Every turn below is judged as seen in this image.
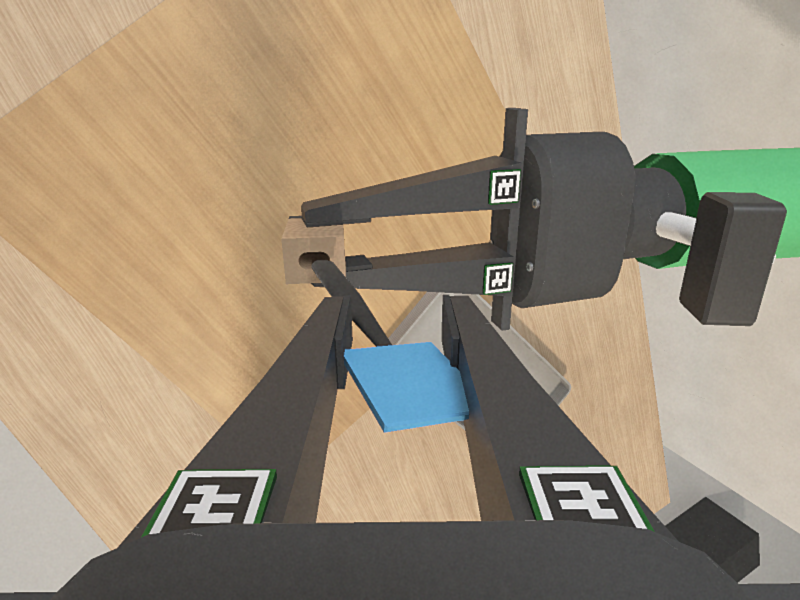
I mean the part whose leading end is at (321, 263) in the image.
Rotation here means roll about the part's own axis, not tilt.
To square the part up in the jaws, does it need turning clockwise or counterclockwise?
Counterclockwise
